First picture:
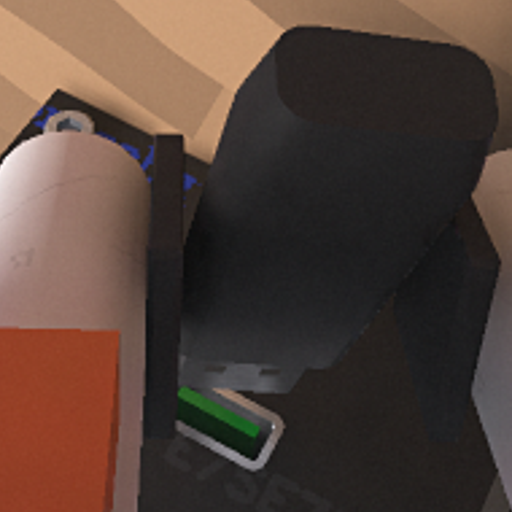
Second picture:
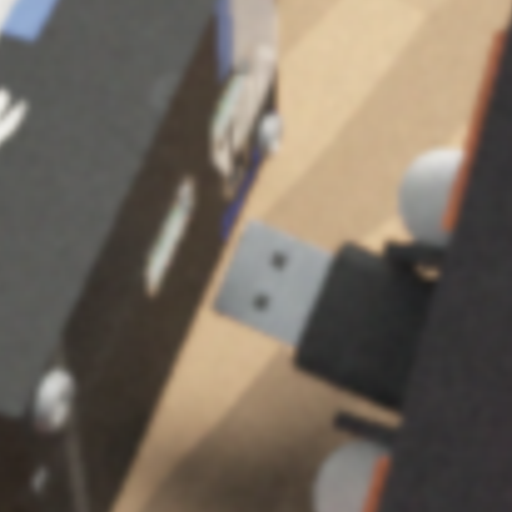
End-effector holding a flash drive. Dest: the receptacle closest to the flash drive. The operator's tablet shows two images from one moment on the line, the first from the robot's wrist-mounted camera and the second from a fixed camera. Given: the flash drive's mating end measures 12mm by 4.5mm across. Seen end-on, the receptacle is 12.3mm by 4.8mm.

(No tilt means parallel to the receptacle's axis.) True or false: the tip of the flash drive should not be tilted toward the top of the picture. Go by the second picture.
True
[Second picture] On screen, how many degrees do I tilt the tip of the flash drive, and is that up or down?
7°, down
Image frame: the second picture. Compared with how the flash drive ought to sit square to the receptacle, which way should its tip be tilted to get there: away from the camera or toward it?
Toward it
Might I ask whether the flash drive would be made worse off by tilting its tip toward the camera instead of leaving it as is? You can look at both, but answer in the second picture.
No
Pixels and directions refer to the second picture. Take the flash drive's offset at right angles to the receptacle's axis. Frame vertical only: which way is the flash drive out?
Toward the bottom
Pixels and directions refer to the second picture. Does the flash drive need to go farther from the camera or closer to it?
Closer to the camera, by 1.7 mm.
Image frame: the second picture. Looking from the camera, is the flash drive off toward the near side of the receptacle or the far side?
Far side
